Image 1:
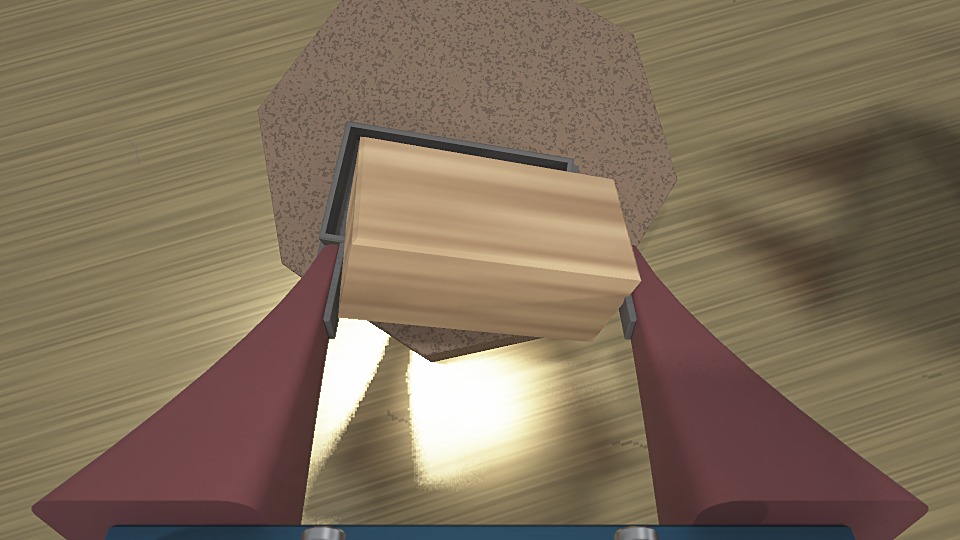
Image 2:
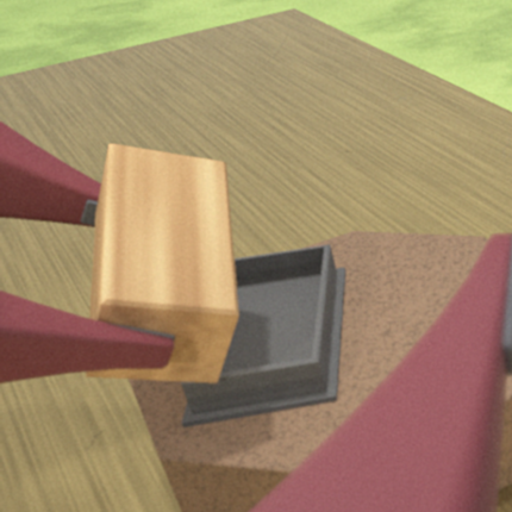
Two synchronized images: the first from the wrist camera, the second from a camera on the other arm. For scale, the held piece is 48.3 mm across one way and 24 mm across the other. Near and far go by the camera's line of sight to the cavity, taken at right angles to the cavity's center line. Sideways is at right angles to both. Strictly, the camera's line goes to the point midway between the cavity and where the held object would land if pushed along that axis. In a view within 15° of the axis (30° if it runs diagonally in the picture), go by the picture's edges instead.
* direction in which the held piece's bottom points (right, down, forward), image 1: [-0.27, 0.59, 0.76]
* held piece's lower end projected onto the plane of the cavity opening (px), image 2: (168, 339)
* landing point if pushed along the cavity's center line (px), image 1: (468, 290)
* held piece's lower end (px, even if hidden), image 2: (153, 297)
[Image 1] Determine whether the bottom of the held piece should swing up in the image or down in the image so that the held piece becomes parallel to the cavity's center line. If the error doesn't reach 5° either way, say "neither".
up
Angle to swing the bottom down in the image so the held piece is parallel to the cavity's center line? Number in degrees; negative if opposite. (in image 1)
-25
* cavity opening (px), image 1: (448, 197)
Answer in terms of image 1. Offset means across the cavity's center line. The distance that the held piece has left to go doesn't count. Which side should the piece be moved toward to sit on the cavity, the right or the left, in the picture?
left
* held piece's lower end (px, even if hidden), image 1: (467, 280)
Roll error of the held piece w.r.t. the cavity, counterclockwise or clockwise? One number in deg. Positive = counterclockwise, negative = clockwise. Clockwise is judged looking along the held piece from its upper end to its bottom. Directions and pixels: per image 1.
10
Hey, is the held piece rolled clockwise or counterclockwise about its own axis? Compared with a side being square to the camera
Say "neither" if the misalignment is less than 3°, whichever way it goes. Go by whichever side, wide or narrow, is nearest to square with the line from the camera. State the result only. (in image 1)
counterclockwise
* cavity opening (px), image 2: (263, 305)
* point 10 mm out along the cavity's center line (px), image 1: (445, 181)
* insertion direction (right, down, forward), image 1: [0.00, 0.21, 0.98]
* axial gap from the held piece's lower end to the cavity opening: 11.3 mm
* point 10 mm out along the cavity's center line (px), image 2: (252, 269)
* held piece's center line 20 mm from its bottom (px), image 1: (497, 212)
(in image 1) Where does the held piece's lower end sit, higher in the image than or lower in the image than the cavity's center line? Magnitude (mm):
lower, 20.9 mm
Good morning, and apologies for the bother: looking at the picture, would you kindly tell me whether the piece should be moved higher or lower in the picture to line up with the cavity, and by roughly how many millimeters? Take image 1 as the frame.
Higher, by 20.9 mm
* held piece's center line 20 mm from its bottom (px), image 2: (169, 229)
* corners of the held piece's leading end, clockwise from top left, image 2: (98, 219), (204, 232), (212, 382), (89, 376)
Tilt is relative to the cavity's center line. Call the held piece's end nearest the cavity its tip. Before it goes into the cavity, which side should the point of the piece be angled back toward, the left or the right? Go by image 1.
It should be angled back toward the right.
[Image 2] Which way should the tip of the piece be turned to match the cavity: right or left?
Right
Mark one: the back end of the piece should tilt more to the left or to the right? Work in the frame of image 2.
left
